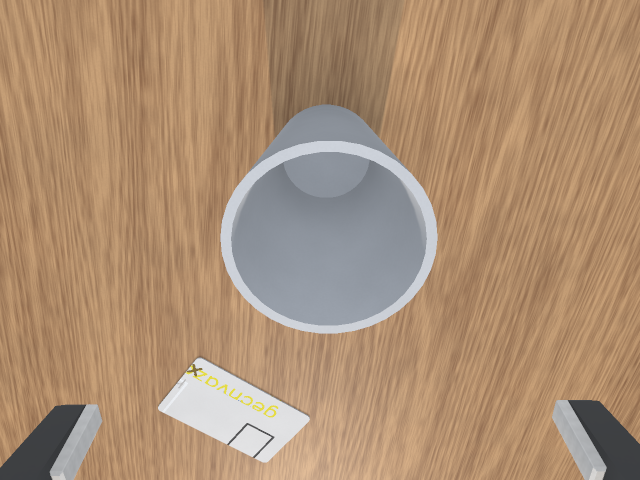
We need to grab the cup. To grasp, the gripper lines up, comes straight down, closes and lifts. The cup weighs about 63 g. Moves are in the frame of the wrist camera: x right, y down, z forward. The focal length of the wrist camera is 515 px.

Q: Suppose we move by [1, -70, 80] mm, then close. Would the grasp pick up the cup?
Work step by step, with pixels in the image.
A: Open fingertips: [203, 131] and [451, 128]
Their height above the table: 75 mm
Way in: clear.
The fingers overlap it by 24 mm from their tips.
They meet a corner or a slope.
That's too steep for friction to hold.
Answer: No
